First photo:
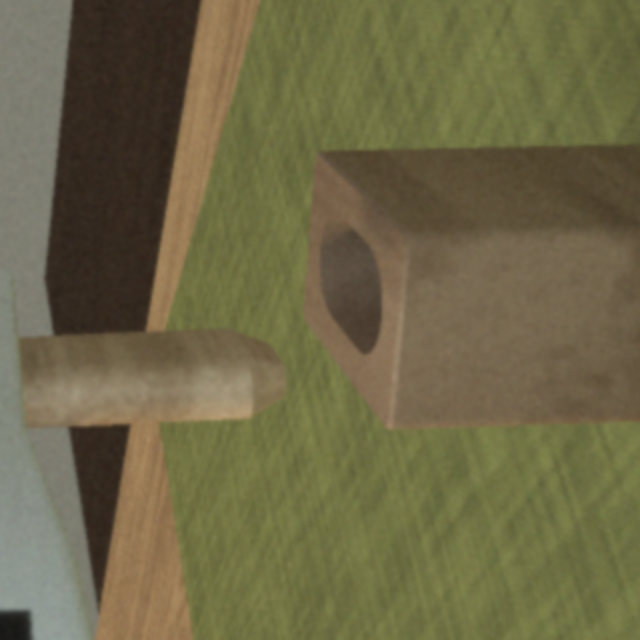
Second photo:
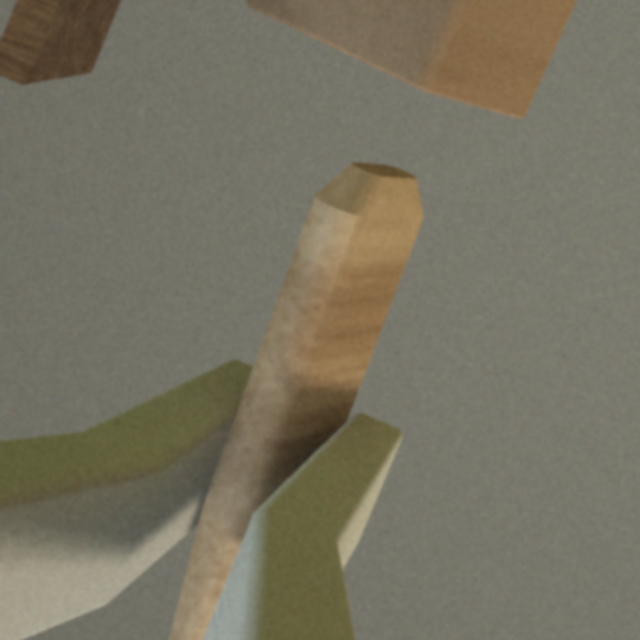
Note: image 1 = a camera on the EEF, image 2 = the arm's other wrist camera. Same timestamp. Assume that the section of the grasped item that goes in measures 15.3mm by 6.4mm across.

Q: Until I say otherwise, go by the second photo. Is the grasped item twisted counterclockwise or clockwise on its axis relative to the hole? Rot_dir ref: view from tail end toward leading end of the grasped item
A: counterclockwise
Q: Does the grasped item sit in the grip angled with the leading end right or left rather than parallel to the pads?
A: left
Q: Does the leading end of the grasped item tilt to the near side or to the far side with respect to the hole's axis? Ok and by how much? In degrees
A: 2° to the near side
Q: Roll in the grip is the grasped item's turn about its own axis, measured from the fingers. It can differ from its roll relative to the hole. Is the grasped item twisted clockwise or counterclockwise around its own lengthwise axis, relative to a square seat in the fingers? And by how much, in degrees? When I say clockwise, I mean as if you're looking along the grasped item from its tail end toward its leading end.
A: 17° counterclockwise
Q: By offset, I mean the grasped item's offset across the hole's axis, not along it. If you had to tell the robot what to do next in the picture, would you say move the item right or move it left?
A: I'd say move it left.
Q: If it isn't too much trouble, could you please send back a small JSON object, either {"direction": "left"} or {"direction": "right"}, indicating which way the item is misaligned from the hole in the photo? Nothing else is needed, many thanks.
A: {"direction": "right"}
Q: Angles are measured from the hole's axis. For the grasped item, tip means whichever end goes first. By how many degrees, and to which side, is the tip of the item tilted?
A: 3° to the left
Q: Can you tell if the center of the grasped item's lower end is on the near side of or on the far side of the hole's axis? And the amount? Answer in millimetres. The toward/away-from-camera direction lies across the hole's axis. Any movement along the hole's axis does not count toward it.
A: 10 mm to the near side
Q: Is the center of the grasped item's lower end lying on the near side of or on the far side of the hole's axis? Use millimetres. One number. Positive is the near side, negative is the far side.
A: 10
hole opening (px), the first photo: (349, 281)
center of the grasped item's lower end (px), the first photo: (275, 370)
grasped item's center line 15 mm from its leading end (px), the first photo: (131, 376)
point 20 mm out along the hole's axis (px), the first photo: (165, 286)
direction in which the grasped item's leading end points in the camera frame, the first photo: [1.00, -0.04, 0.01]
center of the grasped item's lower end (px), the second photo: (384, 170)
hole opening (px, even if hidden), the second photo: (397, 67)
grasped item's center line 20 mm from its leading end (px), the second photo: (320, 346)
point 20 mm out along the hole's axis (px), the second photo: (325, 233)
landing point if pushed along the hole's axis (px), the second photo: (422, 85)
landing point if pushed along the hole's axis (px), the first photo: (366, 367)
